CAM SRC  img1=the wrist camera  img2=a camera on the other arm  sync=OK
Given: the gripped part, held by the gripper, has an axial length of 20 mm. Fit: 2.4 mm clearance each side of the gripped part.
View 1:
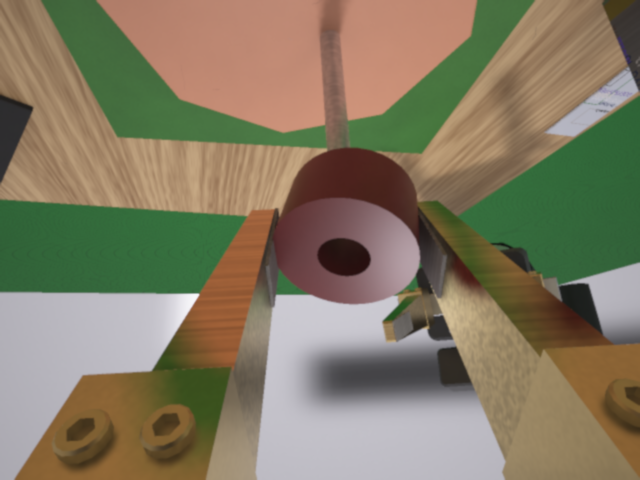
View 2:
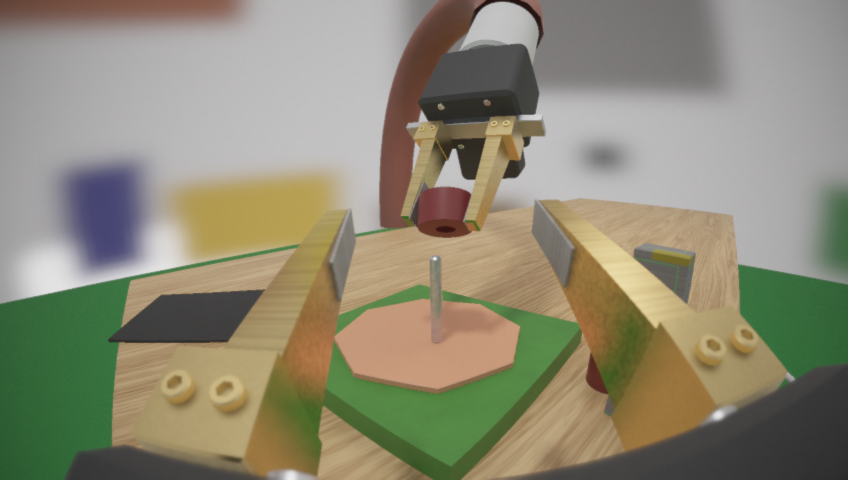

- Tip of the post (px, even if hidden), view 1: [340, 175]
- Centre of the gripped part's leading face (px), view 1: [352, 203]
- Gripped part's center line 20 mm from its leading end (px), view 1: [343, 257]
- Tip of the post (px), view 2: [435, 256]
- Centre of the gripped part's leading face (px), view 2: [445, 229]
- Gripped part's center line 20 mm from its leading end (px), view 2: [446, 198]
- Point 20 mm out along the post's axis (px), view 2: [434, 222]
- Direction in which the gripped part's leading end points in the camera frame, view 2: [-0.04, 0.95, -0.30]
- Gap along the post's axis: 14.3 mm
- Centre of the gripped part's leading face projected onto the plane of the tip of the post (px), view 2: [445, 252]
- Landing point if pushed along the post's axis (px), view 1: [348, 157]
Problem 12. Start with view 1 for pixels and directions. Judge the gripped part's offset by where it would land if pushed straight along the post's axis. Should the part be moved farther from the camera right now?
Yes
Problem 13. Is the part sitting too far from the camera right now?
No
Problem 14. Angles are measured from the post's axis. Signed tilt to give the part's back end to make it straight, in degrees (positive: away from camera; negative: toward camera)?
+28°
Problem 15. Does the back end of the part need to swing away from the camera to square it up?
Yes
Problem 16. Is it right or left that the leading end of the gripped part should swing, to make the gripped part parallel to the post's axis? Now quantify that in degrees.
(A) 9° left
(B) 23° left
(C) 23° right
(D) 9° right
A
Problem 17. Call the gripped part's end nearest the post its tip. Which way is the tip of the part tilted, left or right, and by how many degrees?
Right, 9 degrees
